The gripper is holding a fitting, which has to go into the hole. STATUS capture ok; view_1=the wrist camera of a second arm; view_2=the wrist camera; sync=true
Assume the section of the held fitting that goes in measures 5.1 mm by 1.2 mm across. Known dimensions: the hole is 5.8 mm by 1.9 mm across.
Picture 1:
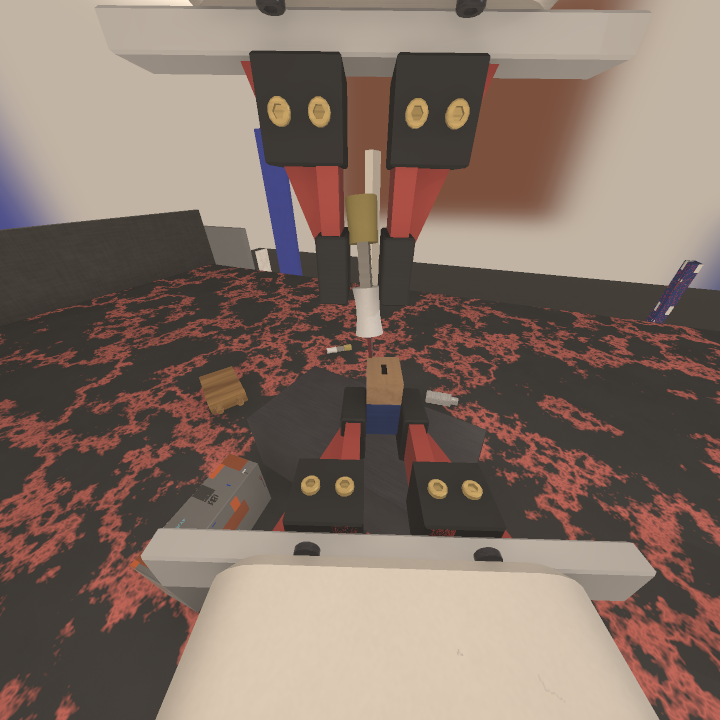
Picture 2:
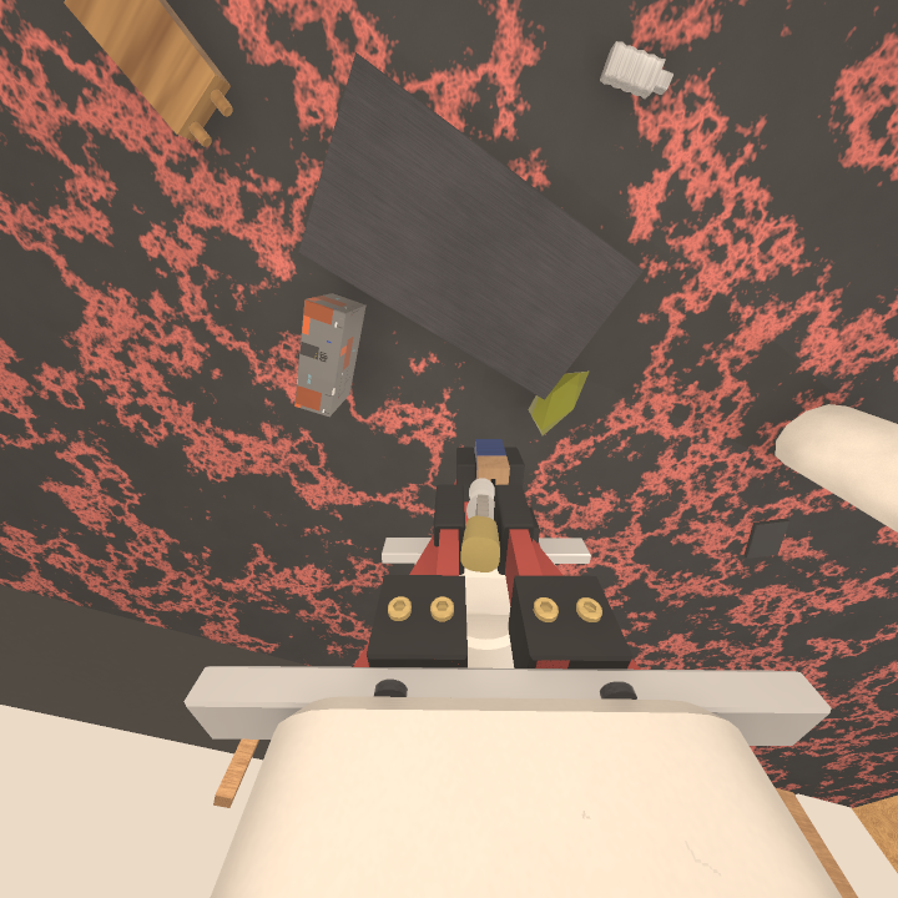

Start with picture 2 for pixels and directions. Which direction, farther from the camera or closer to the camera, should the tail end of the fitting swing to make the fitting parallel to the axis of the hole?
Farther
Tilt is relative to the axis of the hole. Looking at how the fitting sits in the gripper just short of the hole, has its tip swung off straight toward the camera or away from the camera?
Its tip has swung 16° away from the camera.
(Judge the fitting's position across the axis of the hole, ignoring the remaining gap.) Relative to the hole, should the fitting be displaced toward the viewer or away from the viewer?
Away from the viewer
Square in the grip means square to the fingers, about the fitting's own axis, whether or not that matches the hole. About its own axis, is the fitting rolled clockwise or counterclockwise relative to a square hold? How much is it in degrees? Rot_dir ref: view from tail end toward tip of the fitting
5° clockwise
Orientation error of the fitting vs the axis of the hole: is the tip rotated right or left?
Right
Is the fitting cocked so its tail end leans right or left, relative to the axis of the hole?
Left
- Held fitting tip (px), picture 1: [370, 355]
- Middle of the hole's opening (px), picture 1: [384, 369]
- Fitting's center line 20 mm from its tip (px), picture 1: [367, 295]
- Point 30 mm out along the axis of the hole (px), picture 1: [391, 281]
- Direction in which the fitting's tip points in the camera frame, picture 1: [0.07, 0.94, 0.32]
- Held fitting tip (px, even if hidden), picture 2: [482, 484]
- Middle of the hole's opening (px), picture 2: [493, 485]
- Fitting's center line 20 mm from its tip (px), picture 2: [481, 507]
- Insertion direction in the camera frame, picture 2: [0.01, -0.49, 0.87]
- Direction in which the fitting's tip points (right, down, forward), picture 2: [0.11, -0.24, 0.97]
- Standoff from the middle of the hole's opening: 3.6 mm
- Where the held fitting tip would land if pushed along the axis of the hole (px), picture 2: [481, 479]
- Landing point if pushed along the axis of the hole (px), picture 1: [370, 364]
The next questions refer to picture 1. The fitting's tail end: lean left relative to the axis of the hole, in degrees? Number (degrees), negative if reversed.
6
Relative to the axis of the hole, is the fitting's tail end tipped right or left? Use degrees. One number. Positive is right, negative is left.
-6
